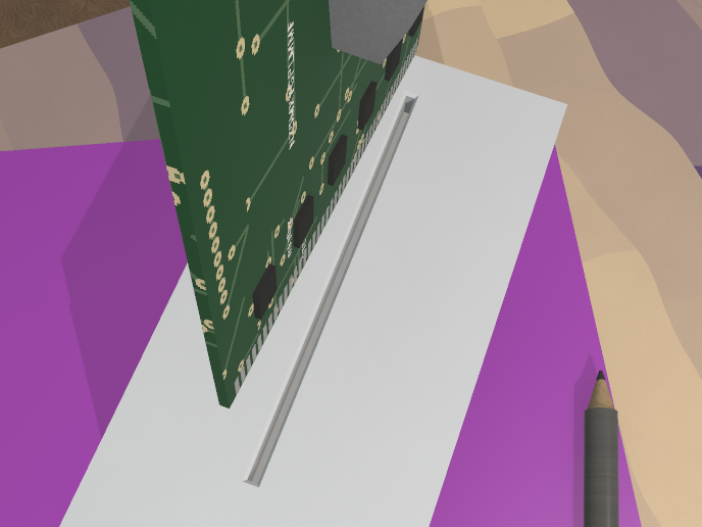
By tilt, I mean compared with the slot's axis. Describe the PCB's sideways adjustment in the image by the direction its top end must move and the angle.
Left, 3°

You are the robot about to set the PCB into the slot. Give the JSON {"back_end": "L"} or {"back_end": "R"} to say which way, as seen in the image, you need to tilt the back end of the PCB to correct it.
{"back_end": "L"}

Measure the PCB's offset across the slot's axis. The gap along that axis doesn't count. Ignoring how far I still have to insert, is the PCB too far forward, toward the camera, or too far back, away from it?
It's too far back.

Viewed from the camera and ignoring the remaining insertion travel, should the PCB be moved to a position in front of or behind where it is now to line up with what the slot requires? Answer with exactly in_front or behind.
in_front

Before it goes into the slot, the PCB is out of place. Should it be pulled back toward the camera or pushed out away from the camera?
Pulled back

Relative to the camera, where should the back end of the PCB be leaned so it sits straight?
Toward the camera

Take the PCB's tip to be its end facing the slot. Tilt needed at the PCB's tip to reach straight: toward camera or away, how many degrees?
Away, 12°

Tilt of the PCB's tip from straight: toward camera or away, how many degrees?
Toward, 12°
